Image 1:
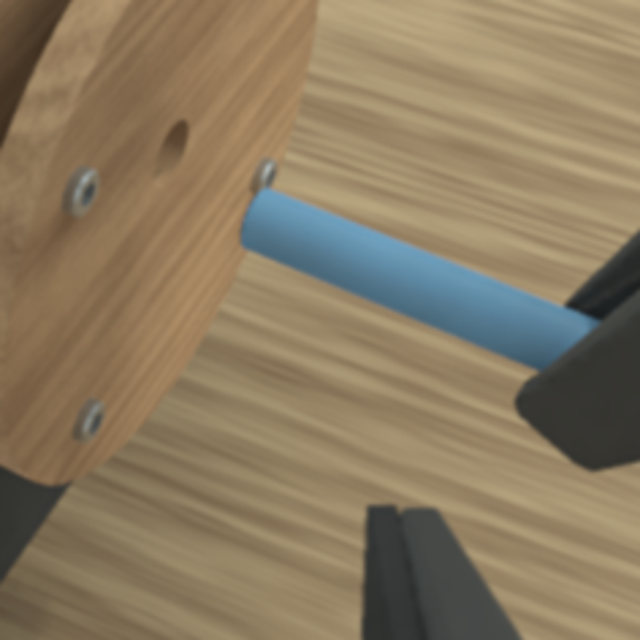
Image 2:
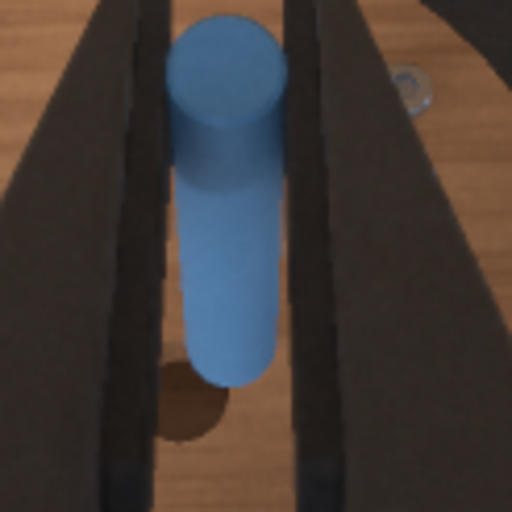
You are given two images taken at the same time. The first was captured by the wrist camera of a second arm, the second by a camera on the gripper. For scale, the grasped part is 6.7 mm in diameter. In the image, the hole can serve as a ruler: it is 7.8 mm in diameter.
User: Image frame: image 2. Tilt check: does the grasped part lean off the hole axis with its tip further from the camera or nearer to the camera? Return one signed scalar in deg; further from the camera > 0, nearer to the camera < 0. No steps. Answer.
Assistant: 0
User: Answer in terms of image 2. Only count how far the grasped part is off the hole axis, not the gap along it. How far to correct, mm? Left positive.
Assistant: 4.1 mm
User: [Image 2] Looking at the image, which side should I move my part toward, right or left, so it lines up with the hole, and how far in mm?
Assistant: Left, 4.1 mm
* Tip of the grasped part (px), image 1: (252, 217)
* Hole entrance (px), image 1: (171, 153)
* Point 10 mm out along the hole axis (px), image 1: (254, 186)
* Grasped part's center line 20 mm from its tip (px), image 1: (431, 290)
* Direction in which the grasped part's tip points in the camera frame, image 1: [-0.87, -0.33, 0.36]
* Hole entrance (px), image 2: (180, 389)
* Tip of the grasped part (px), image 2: (231, 341)
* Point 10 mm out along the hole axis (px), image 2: (176, 347)
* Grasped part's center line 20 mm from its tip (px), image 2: (229, 239)
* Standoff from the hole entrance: 11.9 mm
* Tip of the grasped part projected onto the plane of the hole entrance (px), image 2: (232, 391)
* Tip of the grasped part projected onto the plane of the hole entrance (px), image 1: (152, 176)
